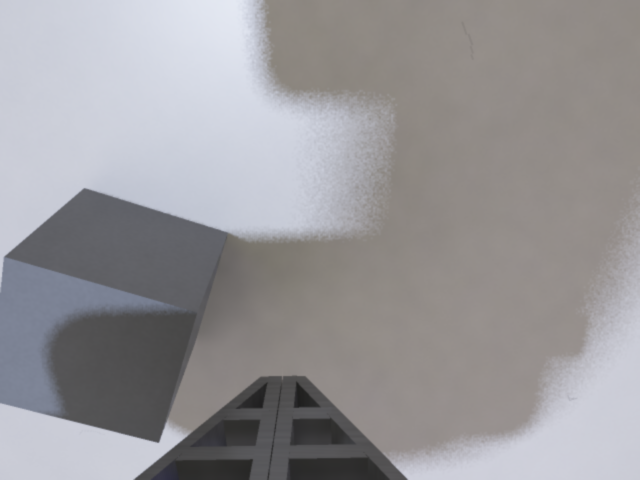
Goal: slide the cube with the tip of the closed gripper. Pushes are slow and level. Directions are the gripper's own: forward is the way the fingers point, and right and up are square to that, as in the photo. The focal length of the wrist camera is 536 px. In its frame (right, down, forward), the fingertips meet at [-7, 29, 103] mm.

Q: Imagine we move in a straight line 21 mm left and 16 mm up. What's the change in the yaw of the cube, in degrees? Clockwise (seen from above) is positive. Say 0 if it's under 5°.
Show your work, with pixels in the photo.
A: The push goes from [283, 389] to [163, 321].
In the photo, it goes mostly left.
The center of mass is at [119, 308]. Projected to the push's height, it's at [108, 327].
The push's line passes above the center of mass.
Pushing left, above the center of mass, turns it counterclockwise.
Answer: -21

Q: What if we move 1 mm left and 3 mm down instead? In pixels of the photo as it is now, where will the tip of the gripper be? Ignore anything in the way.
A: [280, 403]
